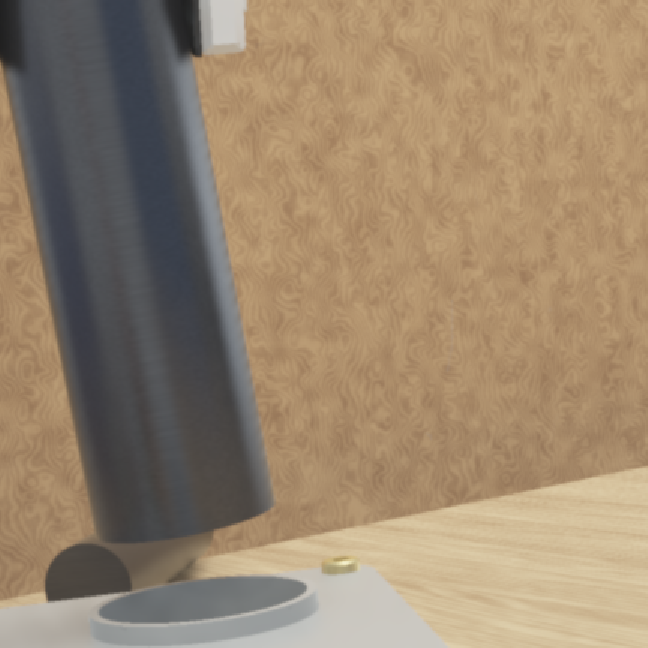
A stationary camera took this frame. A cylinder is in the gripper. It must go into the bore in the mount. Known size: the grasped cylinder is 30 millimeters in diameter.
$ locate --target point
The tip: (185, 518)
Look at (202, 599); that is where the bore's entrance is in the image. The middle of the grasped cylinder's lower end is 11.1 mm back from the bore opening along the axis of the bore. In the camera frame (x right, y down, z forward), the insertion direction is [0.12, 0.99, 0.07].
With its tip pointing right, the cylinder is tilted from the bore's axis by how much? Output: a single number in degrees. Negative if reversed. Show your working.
Tip at (185, 518)
50 mm back along its center line: (127, 215)
If it were straight, that would be at (148, 213)
The difference has a component of 21.5 px left
At about 6.23 px/mm, that's 21.5 / 6.23 = 3.5 mm
Its back end leans asin(3.5 / 50) = 4° that way, so its tip points right
Answer: 4

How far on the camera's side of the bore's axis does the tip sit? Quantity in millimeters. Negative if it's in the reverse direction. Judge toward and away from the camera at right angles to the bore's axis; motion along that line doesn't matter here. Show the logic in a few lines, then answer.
Tip at (185, 518), bore at (202, 599)
Gap along the axis ≈ 11.1 mm
Pushed straight in, it lands at (194, 585)
Its miss has a component of 14.4 px away from the camera
Scale that way ≈ 1.16 px/mm
Offset = 14.4 / 1.16 = 12.4 mm
Answer: -12.4

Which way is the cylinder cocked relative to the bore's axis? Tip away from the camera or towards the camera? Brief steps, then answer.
If it were straight, the cylinder would be seen about 82° from end-on
It's seen about 79° from end-on
Its back end leans 82 - 79 = 3° towards the camera, so its tip points away from the camera
Answer: away
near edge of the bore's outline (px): (205, 620)
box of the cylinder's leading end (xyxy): [96, 495, 276, 543]
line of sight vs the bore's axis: 79 deg
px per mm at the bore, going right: 6.4
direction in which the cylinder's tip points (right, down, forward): [0.18, 0.98, 0.12]
